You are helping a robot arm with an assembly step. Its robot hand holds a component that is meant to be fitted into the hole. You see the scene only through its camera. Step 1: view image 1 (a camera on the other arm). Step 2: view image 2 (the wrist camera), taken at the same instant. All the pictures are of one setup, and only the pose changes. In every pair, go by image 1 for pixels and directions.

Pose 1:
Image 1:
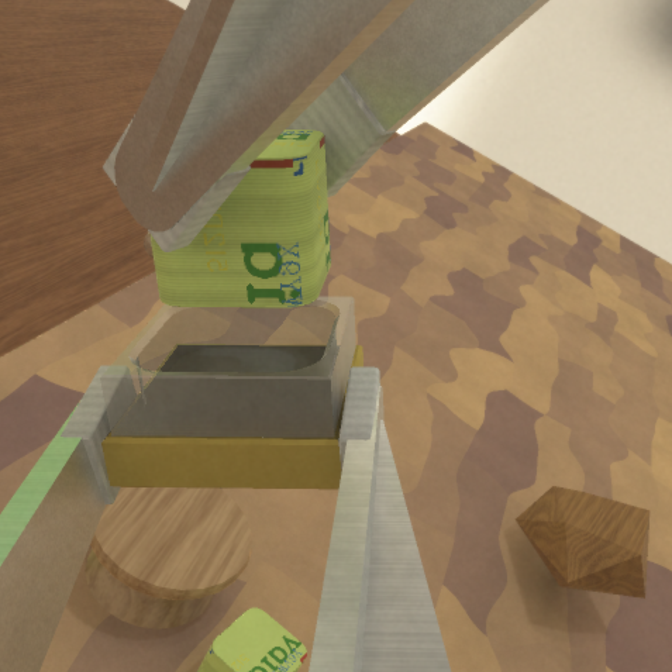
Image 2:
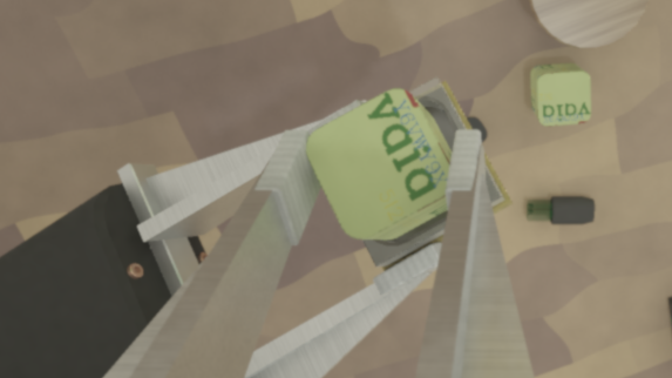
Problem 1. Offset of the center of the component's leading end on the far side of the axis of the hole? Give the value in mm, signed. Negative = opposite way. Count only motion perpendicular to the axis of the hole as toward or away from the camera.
-0.8
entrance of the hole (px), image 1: x=241, y=331

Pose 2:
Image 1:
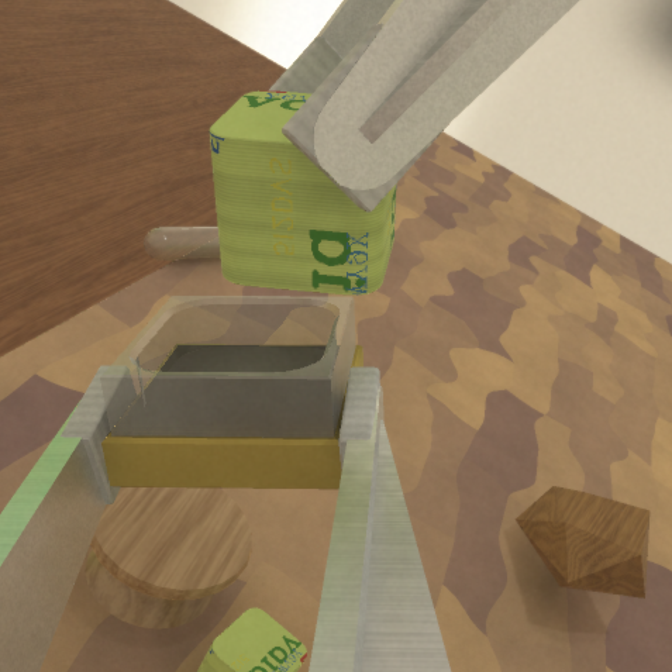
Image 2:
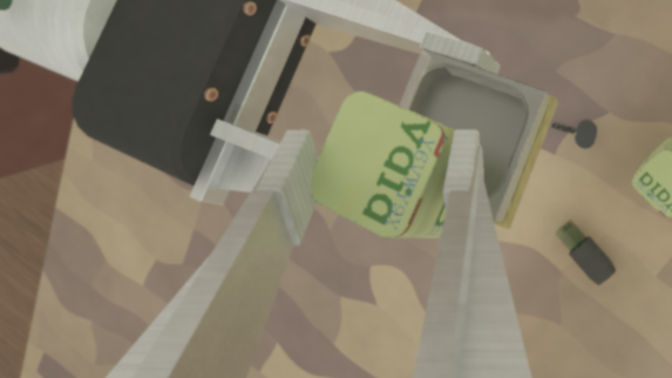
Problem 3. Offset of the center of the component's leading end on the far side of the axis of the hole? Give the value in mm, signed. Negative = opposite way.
-4.3
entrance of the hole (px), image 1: x=241, y=331

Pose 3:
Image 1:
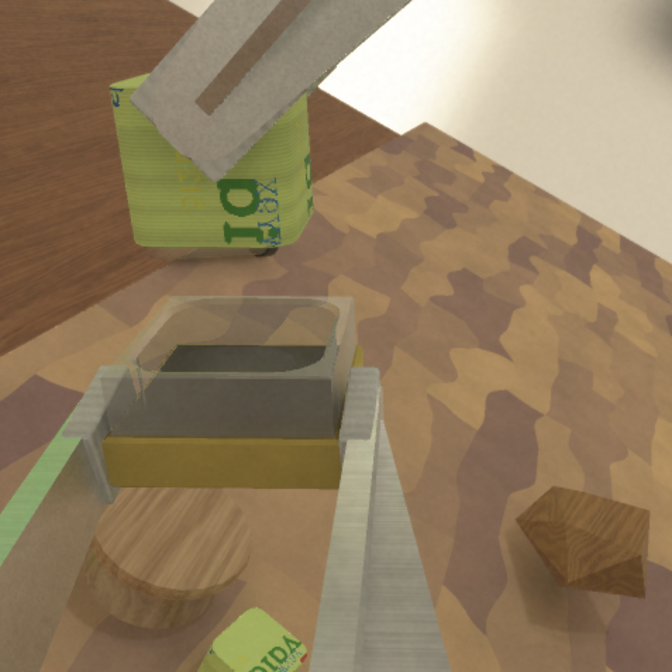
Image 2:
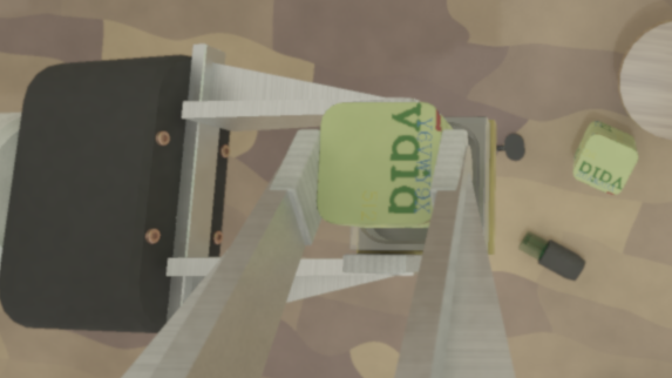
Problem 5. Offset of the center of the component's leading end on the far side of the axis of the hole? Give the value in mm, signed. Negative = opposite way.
0.0
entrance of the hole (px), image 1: x=241, y=331
